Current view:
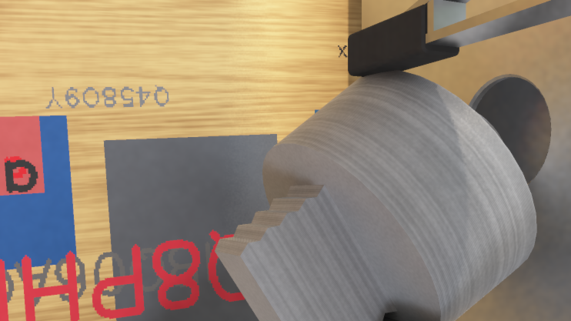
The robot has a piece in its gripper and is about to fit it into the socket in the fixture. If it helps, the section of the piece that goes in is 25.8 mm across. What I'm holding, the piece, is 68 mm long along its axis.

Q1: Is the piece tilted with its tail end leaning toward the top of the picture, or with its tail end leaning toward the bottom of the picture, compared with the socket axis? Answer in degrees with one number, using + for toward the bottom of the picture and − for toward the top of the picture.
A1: 33
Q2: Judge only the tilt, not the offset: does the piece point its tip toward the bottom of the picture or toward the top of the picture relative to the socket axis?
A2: up
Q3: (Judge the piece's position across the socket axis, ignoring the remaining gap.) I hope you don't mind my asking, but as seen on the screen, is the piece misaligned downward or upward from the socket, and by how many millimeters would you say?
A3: Downward, 2.4 mm
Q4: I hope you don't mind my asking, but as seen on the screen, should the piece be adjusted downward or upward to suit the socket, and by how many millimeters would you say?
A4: Upward, 2.4 mm
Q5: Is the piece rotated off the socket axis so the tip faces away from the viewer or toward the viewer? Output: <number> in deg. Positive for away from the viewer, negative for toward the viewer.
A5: 5
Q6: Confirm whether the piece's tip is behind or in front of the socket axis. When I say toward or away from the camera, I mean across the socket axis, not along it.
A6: behind
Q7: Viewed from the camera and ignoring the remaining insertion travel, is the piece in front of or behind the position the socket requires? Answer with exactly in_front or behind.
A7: behind
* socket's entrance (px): [502, 135]
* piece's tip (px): [469, 143]
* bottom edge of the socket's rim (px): [497, 192]
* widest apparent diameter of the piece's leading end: 88 px
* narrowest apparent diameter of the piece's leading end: 55 px
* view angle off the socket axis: 46 degrees
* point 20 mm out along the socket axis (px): [437, 131]
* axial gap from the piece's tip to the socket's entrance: 8.2 mm
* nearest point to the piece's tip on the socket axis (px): [476, 133]
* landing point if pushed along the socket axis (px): [494, 144]
